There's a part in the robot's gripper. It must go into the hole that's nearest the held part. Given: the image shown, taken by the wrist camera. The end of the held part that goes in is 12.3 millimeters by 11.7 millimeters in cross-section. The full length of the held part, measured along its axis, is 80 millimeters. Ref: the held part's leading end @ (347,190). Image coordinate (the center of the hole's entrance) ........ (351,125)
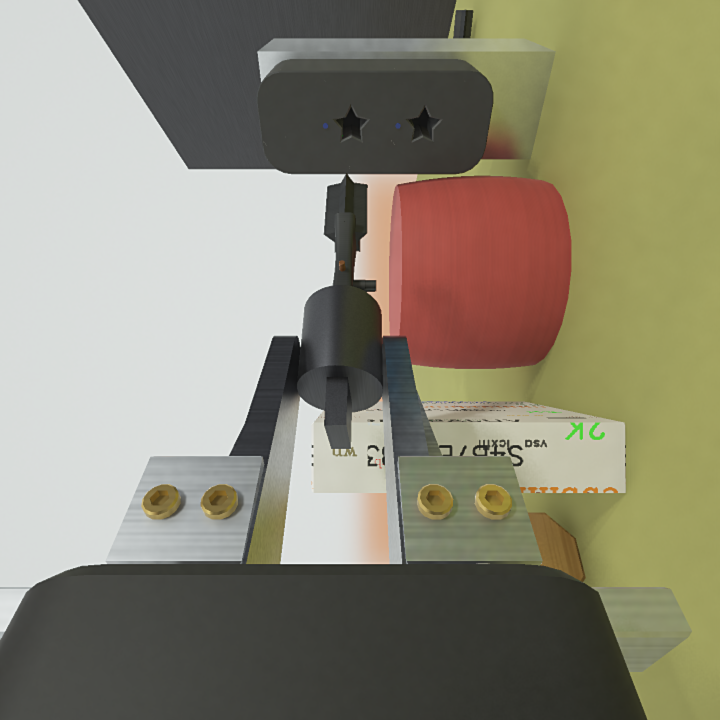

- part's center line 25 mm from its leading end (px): (345,249)
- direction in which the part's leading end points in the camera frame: [0.01, -0.86, 0.51]
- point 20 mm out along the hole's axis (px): (350,139)

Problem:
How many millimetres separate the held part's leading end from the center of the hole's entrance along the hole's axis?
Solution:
Can't tell exactly when looking along the axis: about 42 to 63 mm. A side view would help.
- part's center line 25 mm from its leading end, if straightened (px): (346,224)
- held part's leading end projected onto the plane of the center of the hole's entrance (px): (350,136)

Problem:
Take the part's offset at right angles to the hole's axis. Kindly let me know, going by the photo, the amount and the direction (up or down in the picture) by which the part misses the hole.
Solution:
Down, 4.1 mm

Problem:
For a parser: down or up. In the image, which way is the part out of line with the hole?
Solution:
down

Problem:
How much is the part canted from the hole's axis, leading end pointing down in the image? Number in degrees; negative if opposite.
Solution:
-19

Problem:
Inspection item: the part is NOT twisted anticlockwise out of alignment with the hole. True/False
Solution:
False

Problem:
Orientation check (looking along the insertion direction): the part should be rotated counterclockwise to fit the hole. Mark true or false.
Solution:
False

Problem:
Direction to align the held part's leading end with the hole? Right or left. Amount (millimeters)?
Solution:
0.2 mm right

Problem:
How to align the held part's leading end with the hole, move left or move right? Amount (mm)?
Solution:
0.2 mm right
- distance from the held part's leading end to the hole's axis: 4.1 mm
